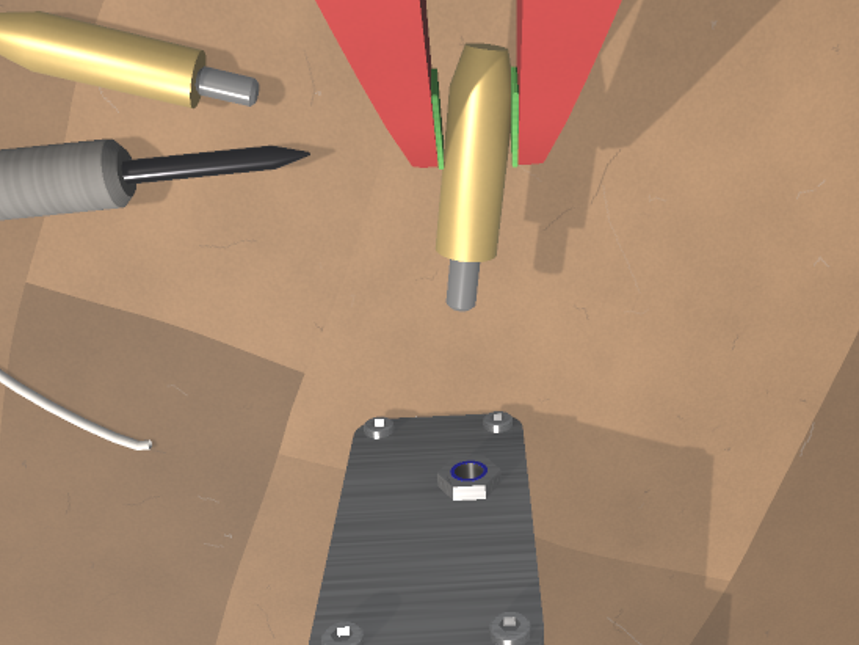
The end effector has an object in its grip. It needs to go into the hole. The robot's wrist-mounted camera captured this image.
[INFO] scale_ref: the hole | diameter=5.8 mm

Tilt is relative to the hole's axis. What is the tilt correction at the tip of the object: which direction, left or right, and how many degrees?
Right, 8°

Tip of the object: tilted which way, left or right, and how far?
8° to the left

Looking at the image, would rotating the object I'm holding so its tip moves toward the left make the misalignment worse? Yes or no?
Yes
